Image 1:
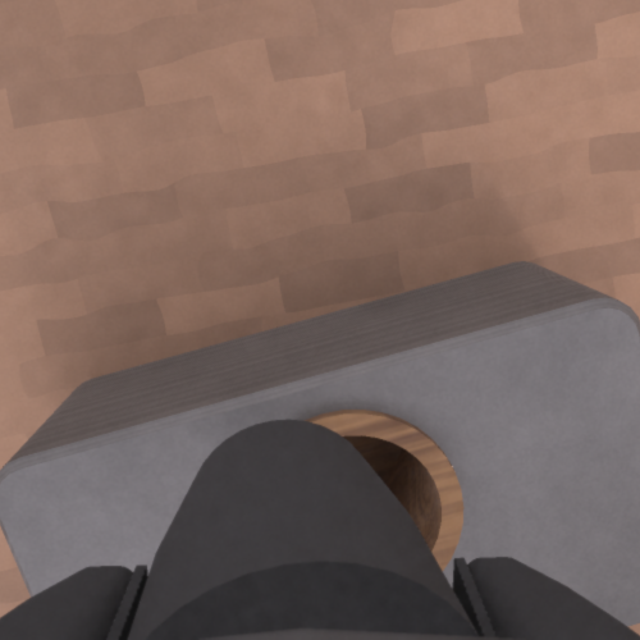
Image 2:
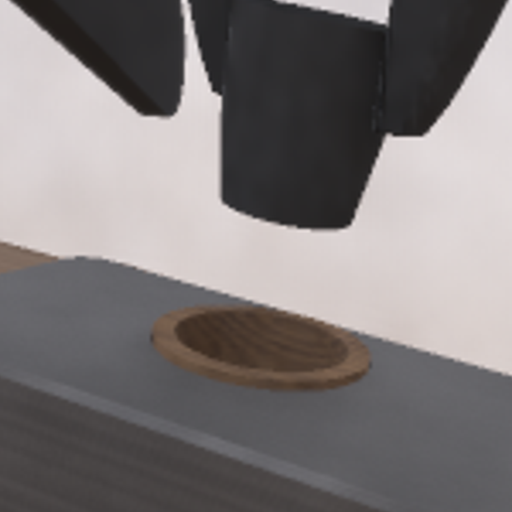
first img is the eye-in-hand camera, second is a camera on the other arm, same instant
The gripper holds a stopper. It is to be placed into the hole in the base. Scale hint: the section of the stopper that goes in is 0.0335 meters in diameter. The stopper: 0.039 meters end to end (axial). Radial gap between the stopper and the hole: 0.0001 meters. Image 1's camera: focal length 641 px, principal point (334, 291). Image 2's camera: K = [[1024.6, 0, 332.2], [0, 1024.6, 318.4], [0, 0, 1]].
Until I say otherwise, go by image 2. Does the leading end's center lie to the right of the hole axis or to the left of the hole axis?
right

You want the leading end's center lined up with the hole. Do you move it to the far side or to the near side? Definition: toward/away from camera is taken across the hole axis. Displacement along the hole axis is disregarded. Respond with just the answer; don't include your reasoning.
near side

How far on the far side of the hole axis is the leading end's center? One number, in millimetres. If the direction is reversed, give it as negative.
20.1

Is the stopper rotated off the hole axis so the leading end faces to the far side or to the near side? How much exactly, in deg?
2 degrees to the far side

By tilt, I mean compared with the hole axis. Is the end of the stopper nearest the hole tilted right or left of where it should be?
left

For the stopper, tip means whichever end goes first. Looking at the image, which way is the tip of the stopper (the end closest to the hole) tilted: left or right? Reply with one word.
left
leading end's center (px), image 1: (283, 506)
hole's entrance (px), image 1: (352, 519)
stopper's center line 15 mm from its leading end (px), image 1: (290, 570)
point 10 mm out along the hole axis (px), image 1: (358, 551)
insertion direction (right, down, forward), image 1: [-0.07, -0.21, 0.98]
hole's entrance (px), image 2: (262, 339)
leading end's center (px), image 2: (286, 208)
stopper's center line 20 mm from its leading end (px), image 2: (305, 112)
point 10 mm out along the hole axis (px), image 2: (269, 289)
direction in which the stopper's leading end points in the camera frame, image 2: [-0.20, 0.92, 0.33]
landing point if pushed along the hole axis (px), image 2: (271, 310)
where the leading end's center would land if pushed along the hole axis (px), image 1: (285, 442)

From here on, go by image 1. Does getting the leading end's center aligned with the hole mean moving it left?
no
